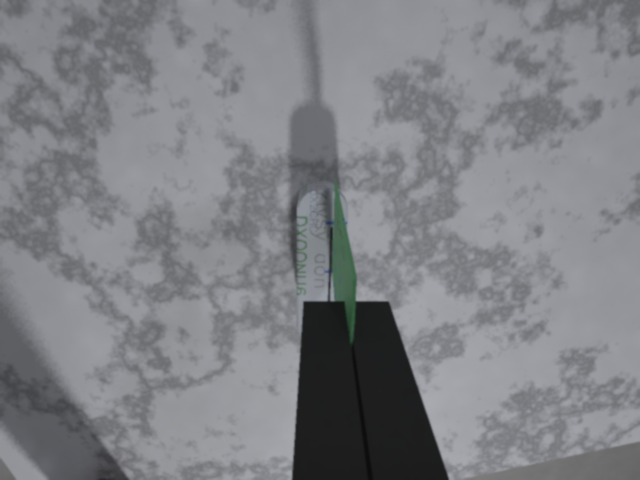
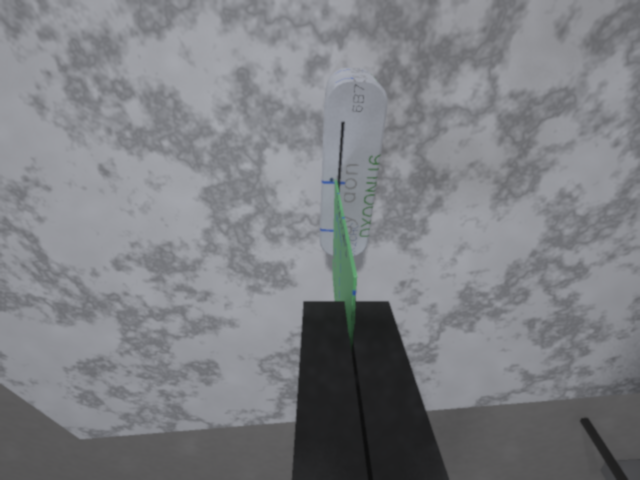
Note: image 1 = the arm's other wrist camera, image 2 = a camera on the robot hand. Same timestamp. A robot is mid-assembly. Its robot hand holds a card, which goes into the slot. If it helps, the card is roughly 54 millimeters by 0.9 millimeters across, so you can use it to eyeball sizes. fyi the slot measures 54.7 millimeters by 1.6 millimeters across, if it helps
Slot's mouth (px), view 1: [329, 274]
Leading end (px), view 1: [334, 231]
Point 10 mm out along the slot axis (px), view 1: [331, 281]
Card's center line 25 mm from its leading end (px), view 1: [337, 254]
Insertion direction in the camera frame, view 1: [-0.04, -0.29, 0.96]
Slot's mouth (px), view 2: [339, 179]
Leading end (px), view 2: [334, 230]
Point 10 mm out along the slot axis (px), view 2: [339, 188]
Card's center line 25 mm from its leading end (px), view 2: [337, 253]
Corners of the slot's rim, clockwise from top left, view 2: [341, 123], [344, 123], [337, 226], [334, 226]
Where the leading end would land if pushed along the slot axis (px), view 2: [334, 225]
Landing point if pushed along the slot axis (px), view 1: [333, 229]

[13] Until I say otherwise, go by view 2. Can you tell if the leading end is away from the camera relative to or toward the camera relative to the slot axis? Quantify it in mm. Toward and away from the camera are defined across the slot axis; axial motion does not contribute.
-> 25.9 mm away

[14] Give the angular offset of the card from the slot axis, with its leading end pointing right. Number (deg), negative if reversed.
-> -2.6

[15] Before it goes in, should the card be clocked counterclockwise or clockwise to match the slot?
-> clockwise

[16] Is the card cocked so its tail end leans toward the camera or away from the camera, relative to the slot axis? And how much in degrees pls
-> 8.8 degrees toward

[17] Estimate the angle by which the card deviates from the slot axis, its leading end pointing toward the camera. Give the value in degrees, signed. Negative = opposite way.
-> -8.8

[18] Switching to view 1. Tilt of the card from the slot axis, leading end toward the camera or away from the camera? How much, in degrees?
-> 8.2 degrees toward

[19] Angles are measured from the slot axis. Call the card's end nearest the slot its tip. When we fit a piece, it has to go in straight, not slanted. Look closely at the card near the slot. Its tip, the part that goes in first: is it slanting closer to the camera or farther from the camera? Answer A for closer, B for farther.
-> A
